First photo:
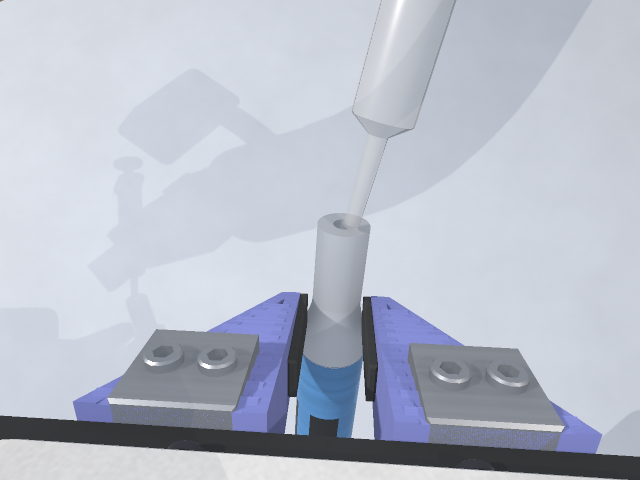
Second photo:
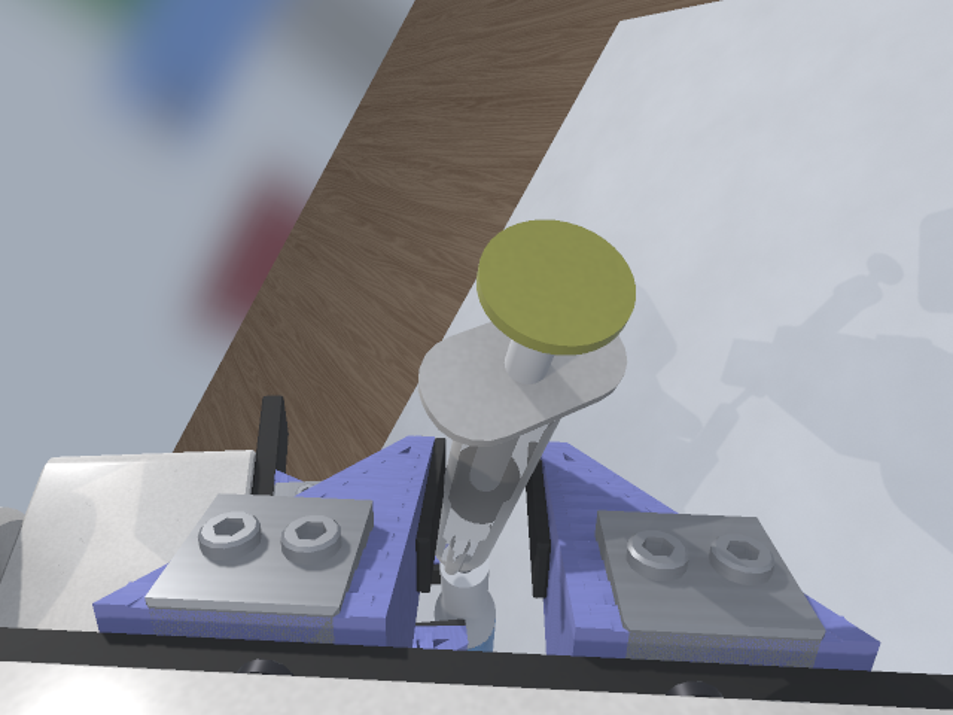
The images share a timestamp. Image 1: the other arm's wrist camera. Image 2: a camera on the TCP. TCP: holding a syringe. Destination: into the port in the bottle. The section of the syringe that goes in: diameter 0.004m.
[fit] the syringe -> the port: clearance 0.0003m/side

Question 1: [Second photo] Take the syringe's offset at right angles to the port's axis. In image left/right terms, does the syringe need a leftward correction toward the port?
No
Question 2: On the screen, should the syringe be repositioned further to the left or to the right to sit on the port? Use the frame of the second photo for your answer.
It should be repositioned further to the right.
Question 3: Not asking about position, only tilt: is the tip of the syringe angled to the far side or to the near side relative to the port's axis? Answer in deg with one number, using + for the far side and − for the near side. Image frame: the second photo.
9
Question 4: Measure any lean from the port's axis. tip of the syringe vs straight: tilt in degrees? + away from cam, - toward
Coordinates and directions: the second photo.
+9°
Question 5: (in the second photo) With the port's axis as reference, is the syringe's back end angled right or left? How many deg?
6° right
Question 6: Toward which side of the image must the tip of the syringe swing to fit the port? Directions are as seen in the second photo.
Right
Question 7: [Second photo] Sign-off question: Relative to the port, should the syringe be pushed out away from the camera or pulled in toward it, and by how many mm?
Out away from the camera, 1.7 mm
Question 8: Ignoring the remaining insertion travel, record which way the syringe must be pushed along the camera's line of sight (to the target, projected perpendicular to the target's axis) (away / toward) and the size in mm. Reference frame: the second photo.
Away, 1.7 mm
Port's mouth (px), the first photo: [344, 224]
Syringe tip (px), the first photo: [351, 223]
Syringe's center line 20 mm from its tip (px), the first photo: [380, 126]
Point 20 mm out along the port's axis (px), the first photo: [353, 130]
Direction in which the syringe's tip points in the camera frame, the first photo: [-0.24, 0.89, 0.40]
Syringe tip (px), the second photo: [451, 567]
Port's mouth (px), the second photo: [464, 563]
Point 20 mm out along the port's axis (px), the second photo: [464, 521]
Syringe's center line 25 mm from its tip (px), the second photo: [464, 533]
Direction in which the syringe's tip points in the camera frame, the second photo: [-0.12, 0.52, 0.84]
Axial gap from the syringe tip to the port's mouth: 1.8 mm
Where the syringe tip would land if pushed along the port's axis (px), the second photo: [451, 571]
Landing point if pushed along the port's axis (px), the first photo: [350, 231]
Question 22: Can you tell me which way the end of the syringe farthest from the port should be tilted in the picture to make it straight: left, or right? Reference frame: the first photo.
Left
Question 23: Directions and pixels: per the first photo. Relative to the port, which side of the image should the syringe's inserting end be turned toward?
Right
